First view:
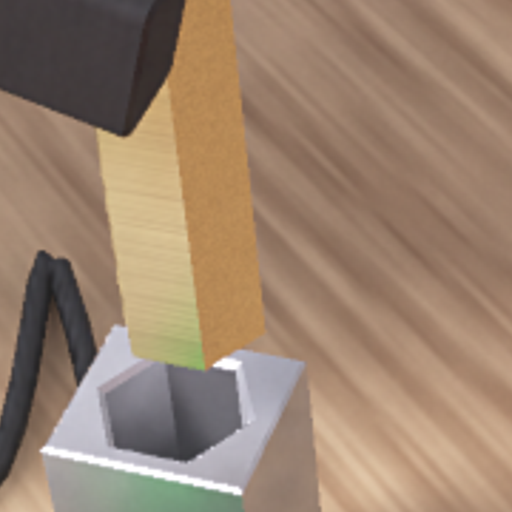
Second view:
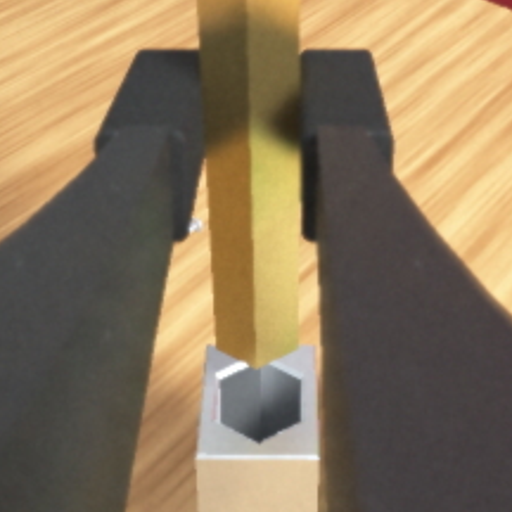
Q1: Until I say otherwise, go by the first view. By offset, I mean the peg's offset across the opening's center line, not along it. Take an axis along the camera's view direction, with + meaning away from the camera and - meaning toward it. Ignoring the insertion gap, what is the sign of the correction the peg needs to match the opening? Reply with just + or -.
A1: +
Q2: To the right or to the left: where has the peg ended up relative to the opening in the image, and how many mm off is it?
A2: To the right, 3.0 mm
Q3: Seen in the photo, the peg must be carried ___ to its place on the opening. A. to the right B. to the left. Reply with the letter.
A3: B
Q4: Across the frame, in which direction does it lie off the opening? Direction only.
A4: right
